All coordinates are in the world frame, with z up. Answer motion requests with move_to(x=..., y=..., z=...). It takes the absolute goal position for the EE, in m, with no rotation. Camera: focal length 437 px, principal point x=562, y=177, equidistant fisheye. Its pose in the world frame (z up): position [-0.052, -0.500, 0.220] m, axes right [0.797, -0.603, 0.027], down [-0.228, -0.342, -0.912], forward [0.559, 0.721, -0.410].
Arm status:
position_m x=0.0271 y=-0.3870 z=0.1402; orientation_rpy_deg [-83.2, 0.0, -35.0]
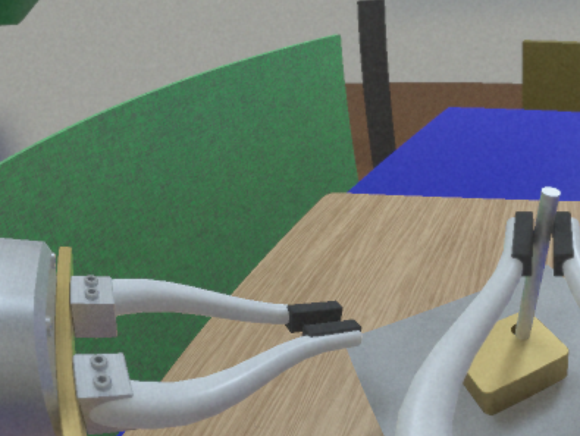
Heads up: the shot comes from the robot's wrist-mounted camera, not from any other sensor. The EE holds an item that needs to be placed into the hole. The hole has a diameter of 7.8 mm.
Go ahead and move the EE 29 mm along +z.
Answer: move_to(x=0.0271, y=-0.3870, z=0.1692)
